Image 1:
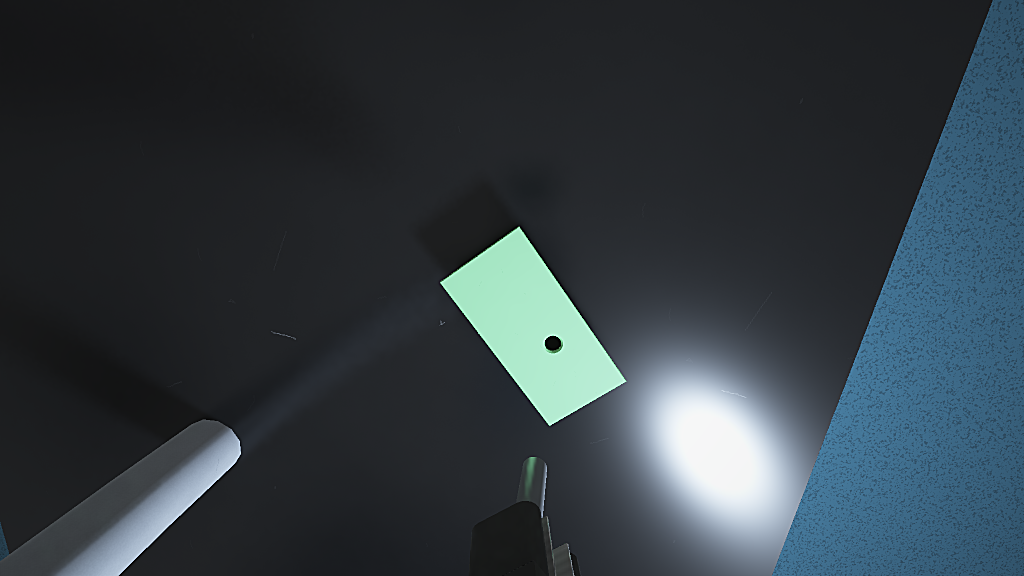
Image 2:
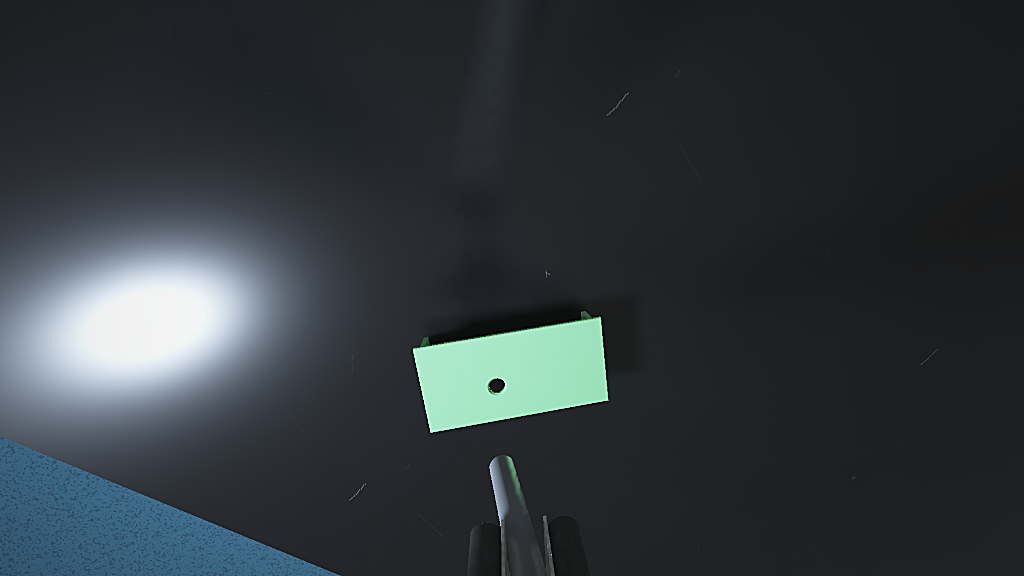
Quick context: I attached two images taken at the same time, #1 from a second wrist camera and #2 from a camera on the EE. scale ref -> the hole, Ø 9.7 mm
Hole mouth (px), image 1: (552, 344)
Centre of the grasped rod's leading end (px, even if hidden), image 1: (535, 466)
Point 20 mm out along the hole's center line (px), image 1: (555, 359)
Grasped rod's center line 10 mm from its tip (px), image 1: (532, 486)
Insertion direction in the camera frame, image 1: [0.05, -0.25, 0.97]
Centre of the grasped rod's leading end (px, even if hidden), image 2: (501, 465)
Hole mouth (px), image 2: (497, 386)
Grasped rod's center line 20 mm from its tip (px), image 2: (511, 504)
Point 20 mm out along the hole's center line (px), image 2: (499, 403)
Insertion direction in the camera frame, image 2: [-0.10, -0.22, 0.97]
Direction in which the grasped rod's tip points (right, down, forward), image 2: [-0.17, -0.14, 0.97]
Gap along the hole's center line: 88.3 mm
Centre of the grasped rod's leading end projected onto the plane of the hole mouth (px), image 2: (490, 363)
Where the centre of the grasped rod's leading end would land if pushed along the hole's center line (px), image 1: (533, 359)

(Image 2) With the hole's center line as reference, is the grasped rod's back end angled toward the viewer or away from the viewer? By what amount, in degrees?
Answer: 4 degrees toward

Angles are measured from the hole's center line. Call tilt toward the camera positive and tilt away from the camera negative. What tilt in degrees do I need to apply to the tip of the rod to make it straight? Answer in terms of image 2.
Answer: +4°

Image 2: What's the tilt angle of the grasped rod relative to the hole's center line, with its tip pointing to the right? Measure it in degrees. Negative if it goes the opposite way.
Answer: -5

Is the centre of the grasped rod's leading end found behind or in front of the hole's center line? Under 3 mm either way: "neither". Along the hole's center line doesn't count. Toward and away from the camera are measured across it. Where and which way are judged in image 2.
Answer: In front
